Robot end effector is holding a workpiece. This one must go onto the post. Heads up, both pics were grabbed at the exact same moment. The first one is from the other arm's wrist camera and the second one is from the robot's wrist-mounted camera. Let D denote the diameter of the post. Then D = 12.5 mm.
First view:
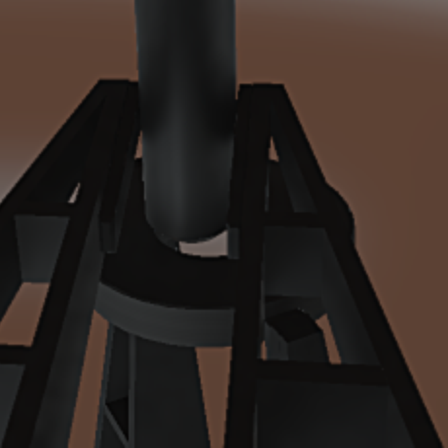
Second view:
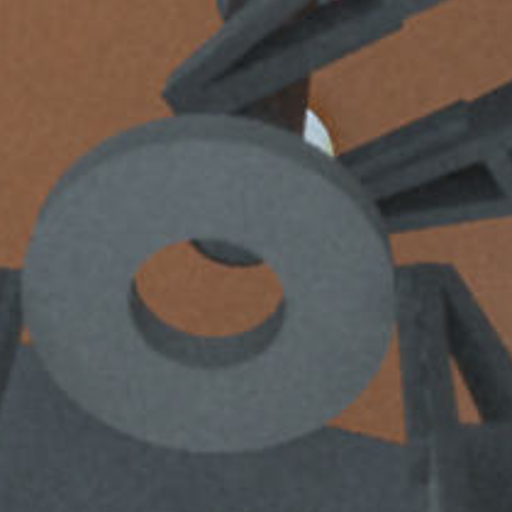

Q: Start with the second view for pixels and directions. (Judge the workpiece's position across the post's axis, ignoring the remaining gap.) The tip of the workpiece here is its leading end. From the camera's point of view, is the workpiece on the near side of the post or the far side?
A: The far side.
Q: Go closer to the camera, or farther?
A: Closer.
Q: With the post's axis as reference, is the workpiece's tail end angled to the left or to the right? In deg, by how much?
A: right, 2°
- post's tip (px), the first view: (192,224)
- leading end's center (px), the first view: (212,222)
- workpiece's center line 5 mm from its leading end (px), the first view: (213,253)
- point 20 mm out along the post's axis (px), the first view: (197,345)
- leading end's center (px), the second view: (210,274)
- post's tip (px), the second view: (235,228)
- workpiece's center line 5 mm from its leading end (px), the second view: (207,301)
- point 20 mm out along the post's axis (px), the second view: (216,340)
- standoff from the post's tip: 2.5 mm
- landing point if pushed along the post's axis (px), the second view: (212,261)
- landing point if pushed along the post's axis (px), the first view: (211,206)
